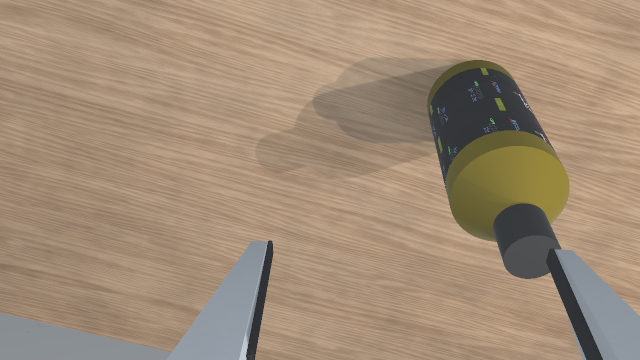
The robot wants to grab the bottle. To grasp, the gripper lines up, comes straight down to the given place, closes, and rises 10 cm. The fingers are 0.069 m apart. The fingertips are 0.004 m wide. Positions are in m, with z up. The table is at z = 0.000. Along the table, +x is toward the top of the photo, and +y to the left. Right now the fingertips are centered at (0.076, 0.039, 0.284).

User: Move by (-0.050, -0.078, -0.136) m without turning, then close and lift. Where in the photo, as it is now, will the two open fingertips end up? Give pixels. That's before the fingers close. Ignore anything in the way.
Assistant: (468, 152) and (611, 155)

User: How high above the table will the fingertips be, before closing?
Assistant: 0.148 m

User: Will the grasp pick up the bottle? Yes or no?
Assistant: No
